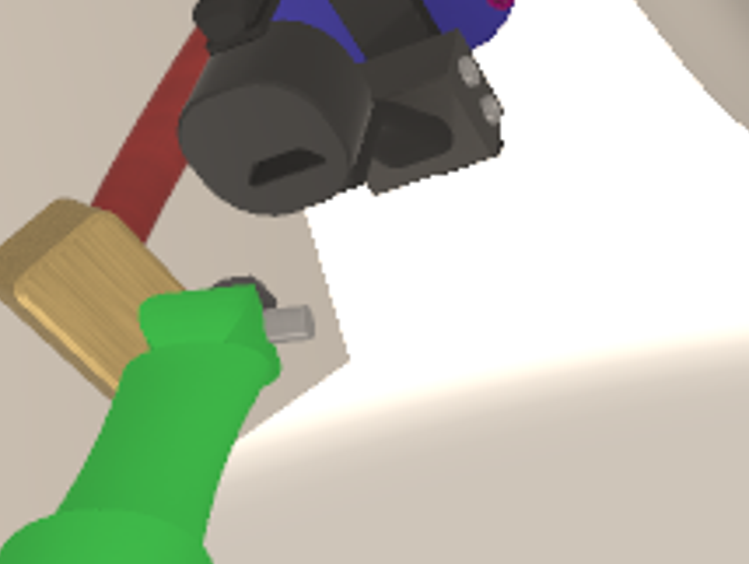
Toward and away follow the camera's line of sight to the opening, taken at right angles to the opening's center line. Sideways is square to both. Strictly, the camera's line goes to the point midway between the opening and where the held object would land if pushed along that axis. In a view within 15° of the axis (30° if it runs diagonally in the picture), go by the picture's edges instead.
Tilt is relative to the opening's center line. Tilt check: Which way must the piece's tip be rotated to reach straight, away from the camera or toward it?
The tip must be rotated 9.0° toward the camera.

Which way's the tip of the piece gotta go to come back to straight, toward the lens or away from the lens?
Toward

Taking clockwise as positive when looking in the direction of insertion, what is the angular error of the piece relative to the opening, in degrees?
16.5°
